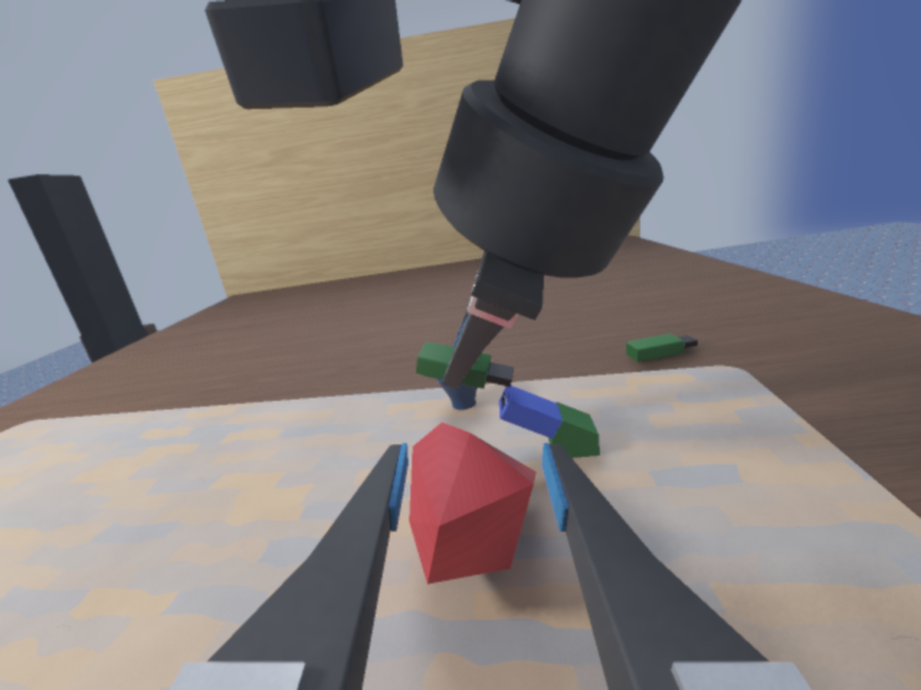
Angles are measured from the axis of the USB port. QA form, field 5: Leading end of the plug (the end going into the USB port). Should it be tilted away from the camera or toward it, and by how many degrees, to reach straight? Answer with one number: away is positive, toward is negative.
10°
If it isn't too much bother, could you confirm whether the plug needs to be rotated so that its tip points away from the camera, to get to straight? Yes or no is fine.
Yes
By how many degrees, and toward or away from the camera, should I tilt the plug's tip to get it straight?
10 degrees, away from the camera.
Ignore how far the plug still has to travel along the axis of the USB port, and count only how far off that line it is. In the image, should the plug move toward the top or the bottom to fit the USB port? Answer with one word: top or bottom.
bottom
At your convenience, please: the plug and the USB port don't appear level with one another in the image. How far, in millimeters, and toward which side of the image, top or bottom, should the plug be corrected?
Toward the bottom, 12.3 mm
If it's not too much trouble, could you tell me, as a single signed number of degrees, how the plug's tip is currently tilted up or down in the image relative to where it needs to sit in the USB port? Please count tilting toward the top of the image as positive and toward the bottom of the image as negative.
+9°
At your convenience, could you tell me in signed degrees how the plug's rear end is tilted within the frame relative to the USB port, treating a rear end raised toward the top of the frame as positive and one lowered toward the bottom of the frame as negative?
-9°
